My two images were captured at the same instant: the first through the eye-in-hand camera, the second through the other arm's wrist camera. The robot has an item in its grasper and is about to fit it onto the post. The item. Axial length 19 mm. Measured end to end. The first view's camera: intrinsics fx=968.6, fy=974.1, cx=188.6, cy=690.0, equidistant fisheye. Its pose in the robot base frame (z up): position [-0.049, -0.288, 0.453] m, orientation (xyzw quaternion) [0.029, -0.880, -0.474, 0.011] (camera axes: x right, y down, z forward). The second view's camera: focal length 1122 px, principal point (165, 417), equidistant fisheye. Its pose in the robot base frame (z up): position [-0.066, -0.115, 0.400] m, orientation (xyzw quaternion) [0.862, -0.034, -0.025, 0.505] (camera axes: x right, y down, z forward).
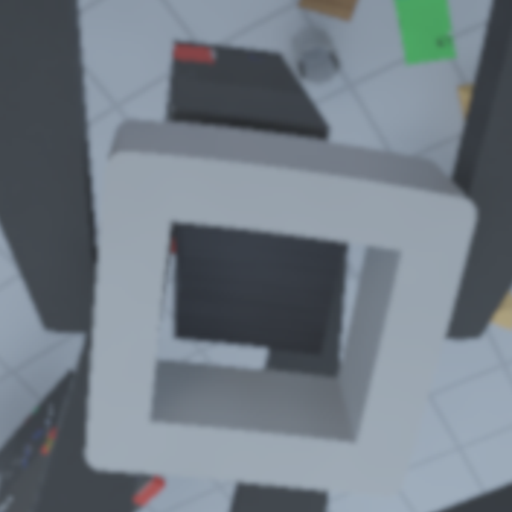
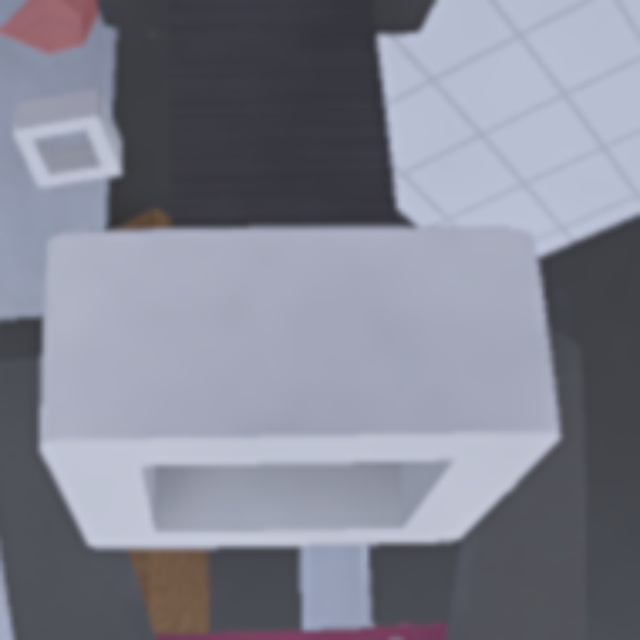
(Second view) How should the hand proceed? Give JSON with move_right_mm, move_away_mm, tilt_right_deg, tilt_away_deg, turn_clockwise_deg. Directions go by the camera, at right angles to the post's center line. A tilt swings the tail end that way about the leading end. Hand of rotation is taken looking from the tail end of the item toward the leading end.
{"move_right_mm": 0.0, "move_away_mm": -0.4, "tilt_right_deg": 0, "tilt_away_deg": 0, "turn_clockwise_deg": 0}

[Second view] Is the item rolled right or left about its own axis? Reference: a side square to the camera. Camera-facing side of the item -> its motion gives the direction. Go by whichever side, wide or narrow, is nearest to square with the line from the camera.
right

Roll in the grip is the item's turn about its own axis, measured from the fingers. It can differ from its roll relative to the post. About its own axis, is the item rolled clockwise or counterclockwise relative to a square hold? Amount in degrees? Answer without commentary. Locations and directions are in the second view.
clockwise, 6°
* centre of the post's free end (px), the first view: (258, 278)
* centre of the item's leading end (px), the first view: (260, 281)
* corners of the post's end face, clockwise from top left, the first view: (189, 196), (348, 216), (321, 355), (172, 339)
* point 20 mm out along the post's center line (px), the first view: (269, 335)
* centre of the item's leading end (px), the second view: (281, 324)
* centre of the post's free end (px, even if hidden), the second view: (280, 300)
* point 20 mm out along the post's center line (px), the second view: (288, 484)
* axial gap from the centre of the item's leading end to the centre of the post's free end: 2.5 mm
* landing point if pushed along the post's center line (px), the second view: (280, 302)
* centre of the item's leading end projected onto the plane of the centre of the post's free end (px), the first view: (258, 275)
